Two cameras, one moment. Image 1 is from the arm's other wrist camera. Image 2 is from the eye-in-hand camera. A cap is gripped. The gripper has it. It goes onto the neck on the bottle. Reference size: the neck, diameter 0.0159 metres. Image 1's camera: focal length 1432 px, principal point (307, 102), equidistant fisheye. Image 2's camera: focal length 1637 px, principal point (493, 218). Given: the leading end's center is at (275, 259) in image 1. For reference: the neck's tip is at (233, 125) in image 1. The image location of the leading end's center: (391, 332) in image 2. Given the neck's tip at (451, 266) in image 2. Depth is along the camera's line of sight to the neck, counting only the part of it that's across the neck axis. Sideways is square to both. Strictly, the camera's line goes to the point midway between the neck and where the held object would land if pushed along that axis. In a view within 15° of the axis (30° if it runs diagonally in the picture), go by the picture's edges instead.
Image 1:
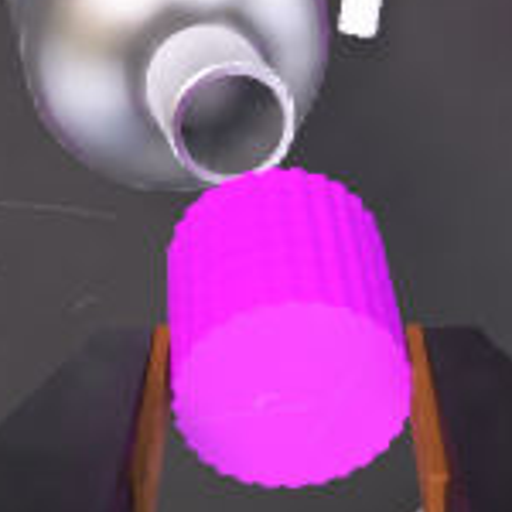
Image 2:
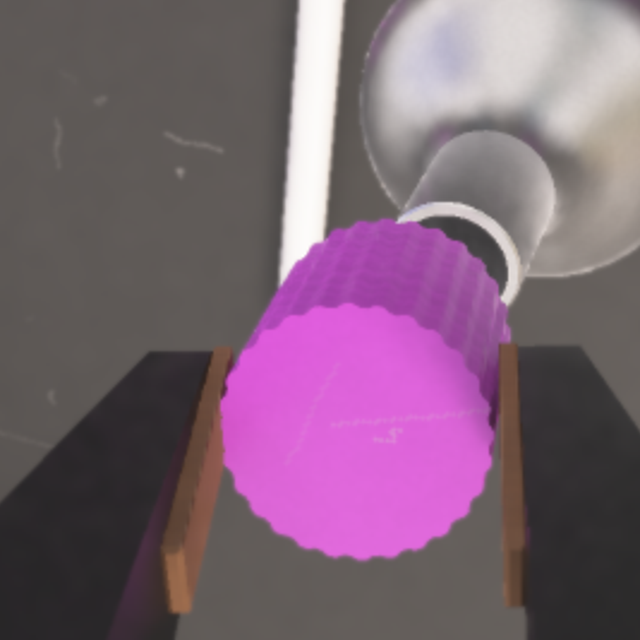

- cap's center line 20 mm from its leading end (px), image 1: (290, 376)
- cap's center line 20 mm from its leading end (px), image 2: (361, 417)
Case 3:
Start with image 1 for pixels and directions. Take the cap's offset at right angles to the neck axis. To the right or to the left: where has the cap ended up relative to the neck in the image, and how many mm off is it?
To the left, 0.8 mm
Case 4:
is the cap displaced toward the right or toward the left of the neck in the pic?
toward the left
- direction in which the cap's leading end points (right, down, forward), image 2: [0.07, -0.29, 0.95]
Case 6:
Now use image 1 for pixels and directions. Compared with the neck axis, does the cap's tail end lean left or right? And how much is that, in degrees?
left, 9°
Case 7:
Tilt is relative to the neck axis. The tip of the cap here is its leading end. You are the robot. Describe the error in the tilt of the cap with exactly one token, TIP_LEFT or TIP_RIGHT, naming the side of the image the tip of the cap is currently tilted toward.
TIP_RIGHT
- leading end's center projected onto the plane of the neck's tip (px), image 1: (227, 179)
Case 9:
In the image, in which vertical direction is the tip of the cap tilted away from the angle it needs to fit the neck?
Up
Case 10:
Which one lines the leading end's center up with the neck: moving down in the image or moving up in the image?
up
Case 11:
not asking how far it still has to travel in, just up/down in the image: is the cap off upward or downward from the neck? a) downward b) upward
a
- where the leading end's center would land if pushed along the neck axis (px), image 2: (457, 212)
